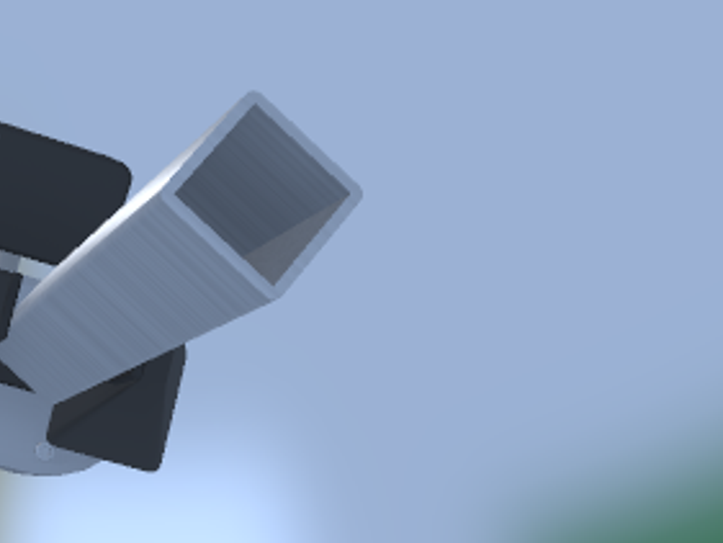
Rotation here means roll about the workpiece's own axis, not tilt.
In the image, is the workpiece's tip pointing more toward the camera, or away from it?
toward
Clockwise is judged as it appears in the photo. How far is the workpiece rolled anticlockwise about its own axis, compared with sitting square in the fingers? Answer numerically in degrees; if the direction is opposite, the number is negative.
-27.0
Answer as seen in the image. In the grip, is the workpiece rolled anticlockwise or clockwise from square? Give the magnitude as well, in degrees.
clockwise, 27.0°
